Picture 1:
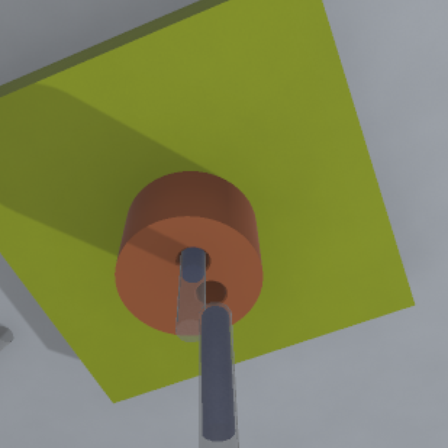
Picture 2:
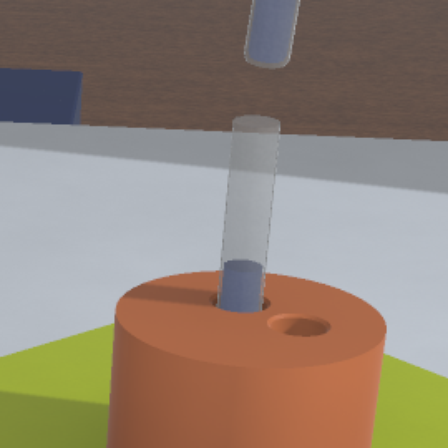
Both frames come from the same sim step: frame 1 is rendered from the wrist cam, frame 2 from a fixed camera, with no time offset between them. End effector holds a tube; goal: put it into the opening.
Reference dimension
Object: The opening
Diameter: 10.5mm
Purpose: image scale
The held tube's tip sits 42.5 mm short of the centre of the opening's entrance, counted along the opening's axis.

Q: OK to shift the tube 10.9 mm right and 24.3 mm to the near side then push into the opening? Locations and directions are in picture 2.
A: Not yet. Swing the tube's rear end 4° left and 6° to the far side, pivoting on its tip. Then make that move, and slide it straight in.
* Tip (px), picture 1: x=215, y=312
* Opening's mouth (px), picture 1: x=210, y=293
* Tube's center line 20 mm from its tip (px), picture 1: x=217, y=374
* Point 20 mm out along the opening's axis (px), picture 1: x=211, y=332
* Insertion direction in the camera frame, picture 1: [-0.05, -0.54, 0.84]
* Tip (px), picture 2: x=266, y=60
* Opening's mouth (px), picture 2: x=299, y=324
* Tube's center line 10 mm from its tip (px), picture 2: x=274, y=8
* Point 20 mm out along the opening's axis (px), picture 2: x=310, y=220
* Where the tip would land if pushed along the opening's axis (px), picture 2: x=245, y=275
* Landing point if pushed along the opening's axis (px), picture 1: x=214, y=227
